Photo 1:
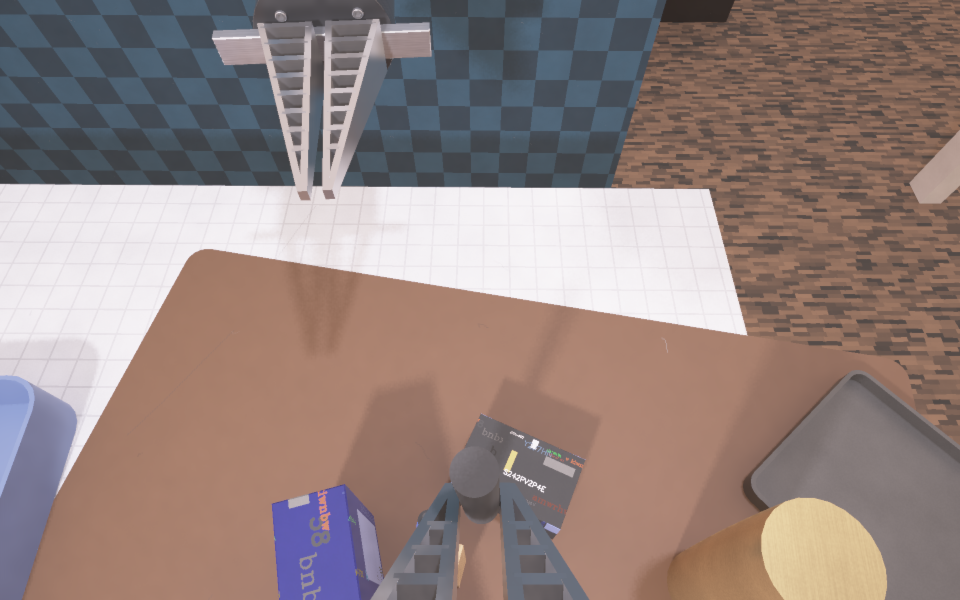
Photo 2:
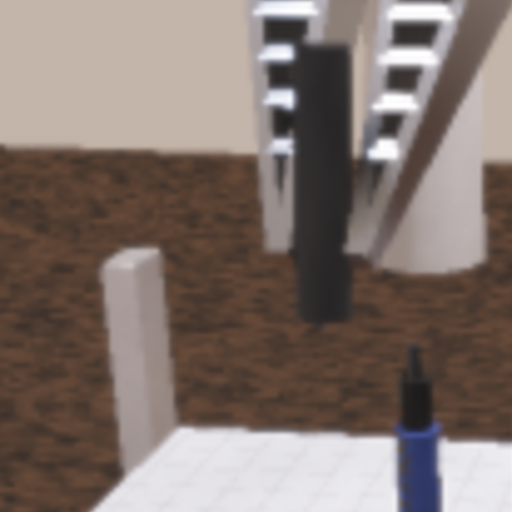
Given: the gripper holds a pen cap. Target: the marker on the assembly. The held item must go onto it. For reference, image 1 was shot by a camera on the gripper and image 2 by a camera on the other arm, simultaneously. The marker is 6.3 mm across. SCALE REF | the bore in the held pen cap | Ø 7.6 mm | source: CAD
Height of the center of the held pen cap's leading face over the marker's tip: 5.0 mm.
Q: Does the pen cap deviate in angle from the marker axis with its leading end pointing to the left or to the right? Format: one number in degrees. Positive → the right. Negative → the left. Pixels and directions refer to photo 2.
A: -3

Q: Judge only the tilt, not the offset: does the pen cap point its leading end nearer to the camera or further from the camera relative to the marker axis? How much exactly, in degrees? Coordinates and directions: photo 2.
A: nearer, 3°

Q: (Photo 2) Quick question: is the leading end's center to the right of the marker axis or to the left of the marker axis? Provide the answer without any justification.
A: left

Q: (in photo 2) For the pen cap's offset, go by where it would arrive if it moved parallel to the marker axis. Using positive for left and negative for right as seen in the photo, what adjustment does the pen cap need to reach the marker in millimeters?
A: -15.2 mm
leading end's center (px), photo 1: (481, 504)
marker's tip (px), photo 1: (425, 516)
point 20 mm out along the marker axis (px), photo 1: (419, 501)
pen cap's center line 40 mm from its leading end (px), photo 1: (475, 478)
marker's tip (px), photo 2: (413, 344)
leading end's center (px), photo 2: (323, 317)
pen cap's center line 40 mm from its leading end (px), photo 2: (322, 86)
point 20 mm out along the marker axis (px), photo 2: (409, 234)
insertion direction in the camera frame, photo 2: [-0.01, 0.95, 0.32]
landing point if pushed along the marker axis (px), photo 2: (325, 344)
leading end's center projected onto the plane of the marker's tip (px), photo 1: (481, 508)
